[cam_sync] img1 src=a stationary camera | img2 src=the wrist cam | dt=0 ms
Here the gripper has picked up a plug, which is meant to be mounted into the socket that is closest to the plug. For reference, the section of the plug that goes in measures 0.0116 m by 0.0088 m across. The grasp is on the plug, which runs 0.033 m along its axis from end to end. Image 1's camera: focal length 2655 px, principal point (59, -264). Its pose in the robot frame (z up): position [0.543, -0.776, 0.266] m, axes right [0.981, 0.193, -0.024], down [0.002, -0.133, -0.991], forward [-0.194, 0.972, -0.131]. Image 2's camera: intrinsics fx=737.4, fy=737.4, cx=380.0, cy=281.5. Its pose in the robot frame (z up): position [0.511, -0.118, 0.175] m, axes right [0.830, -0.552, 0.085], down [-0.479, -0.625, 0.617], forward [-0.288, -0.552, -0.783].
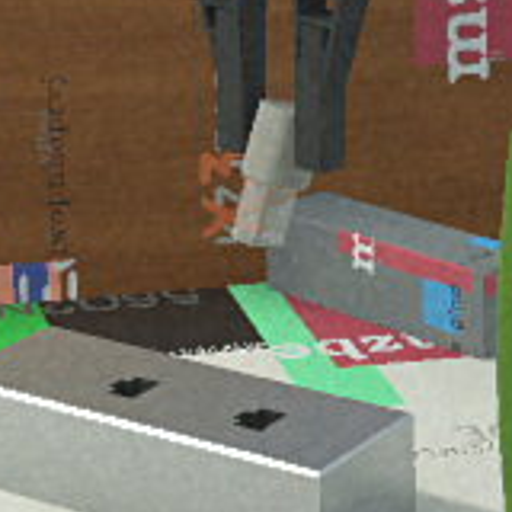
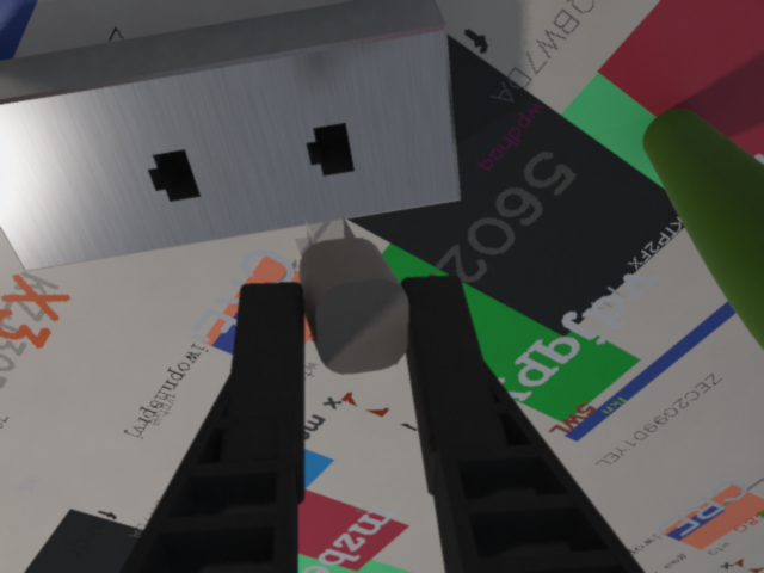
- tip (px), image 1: (256, 242)
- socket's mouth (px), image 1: (260, 419)
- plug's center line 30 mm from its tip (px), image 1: (290, 119)
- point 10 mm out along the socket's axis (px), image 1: (260, 378)
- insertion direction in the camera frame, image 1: [0.02, 0.99, 0.13]
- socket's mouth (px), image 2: (334, 150)
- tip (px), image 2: (326, 248)
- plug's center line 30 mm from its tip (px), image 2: (359, 320)
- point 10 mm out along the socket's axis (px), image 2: (335, 172)
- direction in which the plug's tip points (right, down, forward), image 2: [-0.23, -0.38, 0.90]
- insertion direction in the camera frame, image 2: [-0.08, -0.62, 0.78]
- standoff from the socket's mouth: 42 mm
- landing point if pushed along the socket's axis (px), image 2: (321, 139)
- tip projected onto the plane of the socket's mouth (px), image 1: (259, 413)
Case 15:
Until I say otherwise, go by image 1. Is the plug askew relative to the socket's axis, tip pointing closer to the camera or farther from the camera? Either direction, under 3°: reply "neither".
closer
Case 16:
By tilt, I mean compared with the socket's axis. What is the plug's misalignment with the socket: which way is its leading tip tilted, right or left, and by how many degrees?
Left, 16 degrees
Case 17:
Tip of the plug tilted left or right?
Left
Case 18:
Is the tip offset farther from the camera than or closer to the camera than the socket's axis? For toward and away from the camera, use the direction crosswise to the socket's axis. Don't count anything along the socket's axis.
farther
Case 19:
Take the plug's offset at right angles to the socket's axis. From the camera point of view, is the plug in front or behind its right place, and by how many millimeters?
Behind, 4 mm
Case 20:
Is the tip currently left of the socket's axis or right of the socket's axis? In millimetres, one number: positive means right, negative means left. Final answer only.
0
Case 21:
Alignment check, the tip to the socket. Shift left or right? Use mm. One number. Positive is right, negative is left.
0
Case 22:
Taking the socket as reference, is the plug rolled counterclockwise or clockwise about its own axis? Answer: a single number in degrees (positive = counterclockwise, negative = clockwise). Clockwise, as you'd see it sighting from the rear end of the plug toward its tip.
-9
